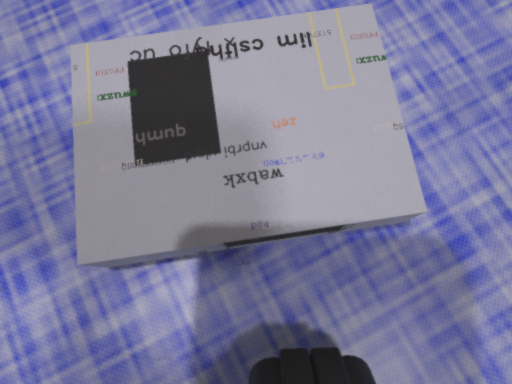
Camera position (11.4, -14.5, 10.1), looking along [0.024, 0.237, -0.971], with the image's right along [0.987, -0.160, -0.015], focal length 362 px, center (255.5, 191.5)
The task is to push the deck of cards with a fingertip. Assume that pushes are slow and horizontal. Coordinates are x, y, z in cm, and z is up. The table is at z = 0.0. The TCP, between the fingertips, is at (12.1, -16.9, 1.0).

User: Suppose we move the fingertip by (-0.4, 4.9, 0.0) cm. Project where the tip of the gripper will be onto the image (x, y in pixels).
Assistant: (256, 179)

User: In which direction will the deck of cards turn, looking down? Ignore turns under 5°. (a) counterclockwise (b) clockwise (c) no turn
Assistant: c

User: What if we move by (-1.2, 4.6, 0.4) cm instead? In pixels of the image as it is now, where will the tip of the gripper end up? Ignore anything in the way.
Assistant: (224, 193)
